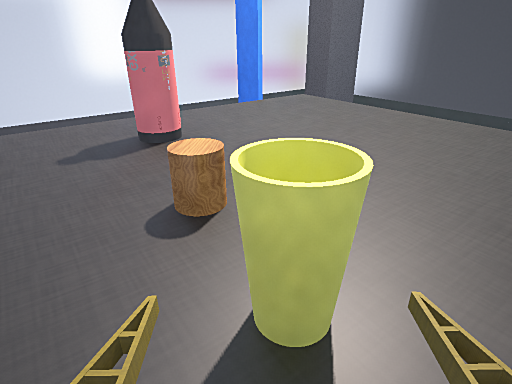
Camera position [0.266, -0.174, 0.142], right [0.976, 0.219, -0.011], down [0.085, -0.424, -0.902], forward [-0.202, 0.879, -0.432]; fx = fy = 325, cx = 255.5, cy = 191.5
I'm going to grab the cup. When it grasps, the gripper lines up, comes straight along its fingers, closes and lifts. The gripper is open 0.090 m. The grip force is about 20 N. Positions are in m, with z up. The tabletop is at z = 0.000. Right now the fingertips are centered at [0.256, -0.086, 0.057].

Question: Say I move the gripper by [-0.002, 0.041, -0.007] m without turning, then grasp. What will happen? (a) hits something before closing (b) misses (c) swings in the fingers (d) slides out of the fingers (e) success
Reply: e

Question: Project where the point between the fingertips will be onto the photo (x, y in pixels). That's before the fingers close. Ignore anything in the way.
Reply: [292, 250]
